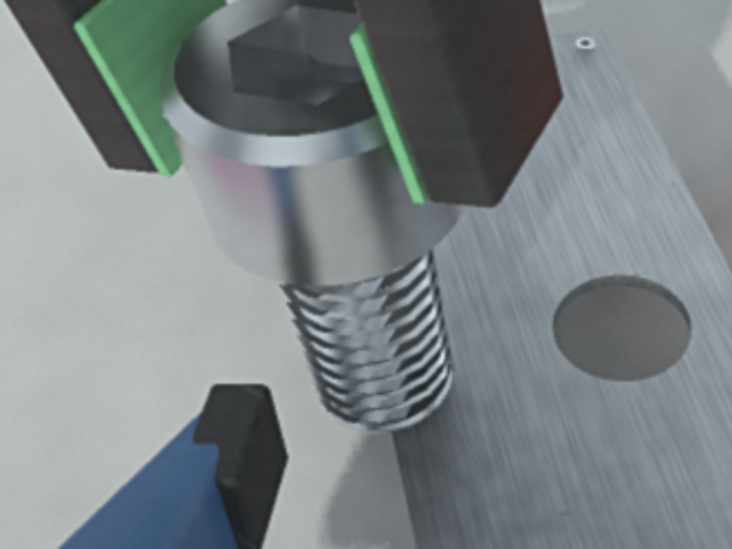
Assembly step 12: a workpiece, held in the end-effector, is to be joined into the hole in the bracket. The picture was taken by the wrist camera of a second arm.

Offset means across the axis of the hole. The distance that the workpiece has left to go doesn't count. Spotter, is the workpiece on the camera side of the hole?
Yes

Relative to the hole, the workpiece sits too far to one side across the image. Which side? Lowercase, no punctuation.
left

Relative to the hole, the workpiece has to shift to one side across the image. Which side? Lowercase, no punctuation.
right
